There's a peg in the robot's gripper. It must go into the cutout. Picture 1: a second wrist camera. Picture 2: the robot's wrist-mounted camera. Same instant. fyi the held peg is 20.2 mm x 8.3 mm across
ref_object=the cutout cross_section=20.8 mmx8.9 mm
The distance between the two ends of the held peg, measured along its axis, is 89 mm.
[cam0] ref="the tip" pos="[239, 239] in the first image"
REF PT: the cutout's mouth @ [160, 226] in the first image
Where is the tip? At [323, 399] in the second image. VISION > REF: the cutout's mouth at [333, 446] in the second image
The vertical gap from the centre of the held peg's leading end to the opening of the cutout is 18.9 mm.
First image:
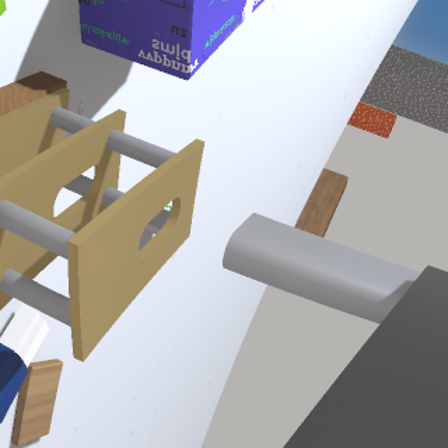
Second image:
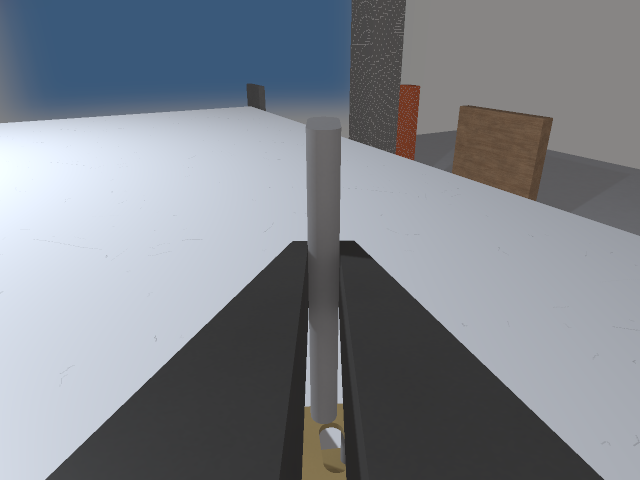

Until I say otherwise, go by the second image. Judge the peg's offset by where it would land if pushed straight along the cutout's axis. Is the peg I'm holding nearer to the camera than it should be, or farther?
It's farther than it should be.

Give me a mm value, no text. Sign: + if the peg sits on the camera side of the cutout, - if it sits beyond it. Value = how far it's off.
-1.9

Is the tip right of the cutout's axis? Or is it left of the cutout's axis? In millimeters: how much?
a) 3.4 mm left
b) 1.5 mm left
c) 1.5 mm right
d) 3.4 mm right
a

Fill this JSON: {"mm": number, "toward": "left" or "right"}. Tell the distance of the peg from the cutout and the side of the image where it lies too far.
{"mm": 3.4, "toward": "left"}

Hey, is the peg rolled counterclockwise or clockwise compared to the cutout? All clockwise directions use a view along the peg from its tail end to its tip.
clockwise
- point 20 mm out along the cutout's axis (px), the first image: [238, 257]
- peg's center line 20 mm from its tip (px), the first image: [323, 269]
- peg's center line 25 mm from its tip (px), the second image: [323, 337]
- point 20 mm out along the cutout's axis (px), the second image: [334, 401]
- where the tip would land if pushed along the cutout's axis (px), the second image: [323, 441]
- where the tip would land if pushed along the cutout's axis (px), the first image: [166, 210]
